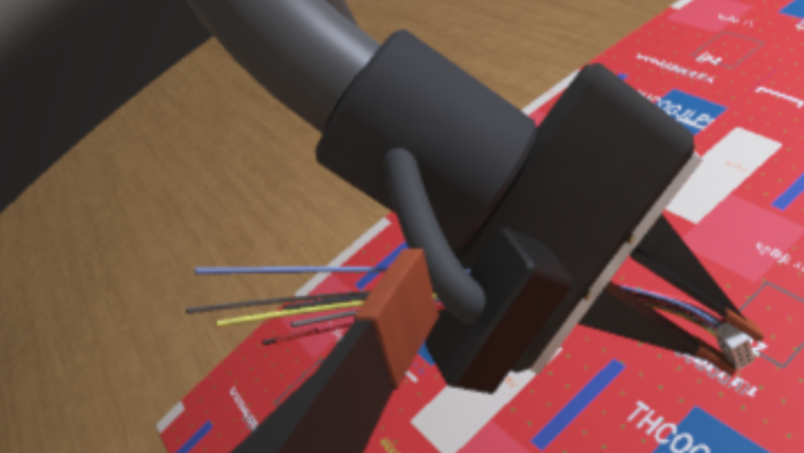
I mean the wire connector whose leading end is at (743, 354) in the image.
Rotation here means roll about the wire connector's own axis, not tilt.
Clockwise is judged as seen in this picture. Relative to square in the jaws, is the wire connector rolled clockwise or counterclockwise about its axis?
Clockwise
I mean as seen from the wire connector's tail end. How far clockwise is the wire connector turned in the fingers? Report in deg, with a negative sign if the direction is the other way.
-31
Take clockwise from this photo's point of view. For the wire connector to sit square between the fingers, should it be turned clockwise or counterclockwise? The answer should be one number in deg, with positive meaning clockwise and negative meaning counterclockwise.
-31
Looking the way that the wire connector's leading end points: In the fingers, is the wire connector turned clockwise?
No
